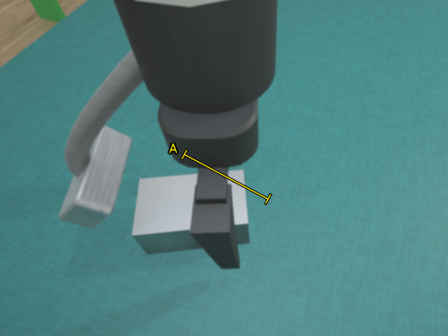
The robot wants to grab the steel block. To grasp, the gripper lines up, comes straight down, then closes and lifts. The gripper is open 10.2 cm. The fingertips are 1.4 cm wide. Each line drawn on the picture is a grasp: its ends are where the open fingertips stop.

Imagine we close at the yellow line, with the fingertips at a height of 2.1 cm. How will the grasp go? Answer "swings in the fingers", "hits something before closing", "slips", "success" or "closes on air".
slips
